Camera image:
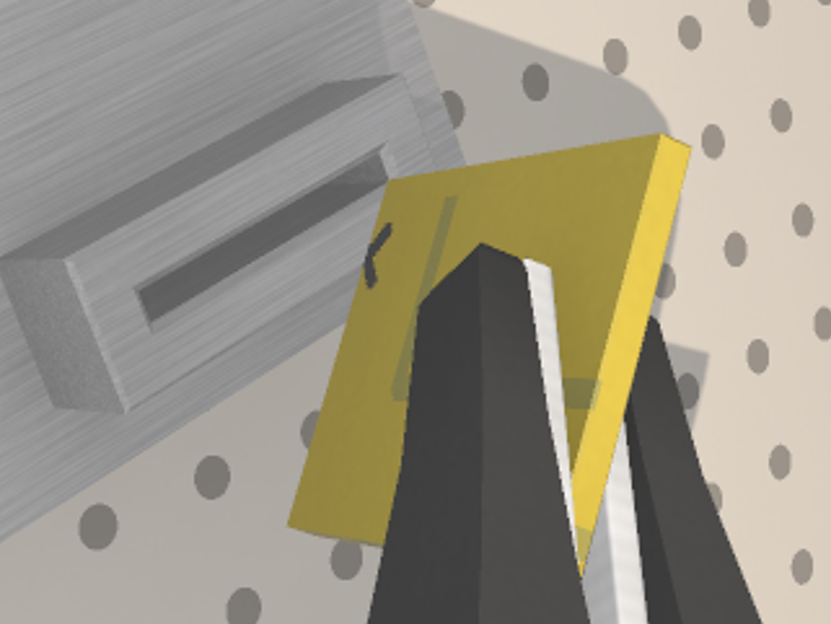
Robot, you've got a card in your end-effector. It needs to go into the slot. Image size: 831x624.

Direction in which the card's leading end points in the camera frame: [-0.42, 0.11, 0.90]
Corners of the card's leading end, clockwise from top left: [386, 179], [413, 190], [312, 535], [285, 526]
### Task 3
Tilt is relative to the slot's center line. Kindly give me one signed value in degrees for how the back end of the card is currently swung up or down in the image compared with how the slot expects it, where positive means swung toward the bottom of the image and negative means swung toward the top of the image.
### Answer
-1.8°
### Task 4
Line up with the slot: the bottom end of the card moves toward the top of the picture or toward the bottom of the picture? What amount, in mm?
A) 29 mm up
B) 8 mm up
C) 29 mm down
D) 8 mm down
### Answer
B
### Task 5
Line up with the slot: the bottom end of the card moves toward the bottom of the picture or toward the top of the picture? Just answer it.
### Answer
Up
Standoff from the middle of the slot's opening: 13 mm
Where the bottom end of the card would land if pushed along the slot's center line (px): [236, 349]
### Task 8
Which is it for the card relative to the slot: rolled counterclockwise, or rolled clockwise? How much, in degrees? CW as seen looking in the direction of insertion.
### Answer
44.8° counterclockwise
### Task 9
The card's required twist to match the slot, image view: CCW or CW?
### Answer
CW
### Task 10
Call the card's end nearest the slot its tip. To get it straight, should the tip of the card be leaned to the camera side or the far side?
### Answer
Lean it 12.9° to the camera side.
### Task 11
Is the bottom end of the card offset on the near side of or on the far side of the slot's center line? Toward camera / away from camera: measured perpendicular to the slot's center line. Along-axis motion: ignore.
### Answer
Near side
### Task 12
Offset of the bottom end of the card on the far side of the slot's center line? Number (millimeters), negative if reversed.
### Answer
-3
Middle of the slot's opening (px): [275, 233]
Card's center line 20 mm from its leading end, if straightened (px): [567, 363]
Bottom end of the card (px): [350, 354]
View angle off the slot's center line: 37.2°
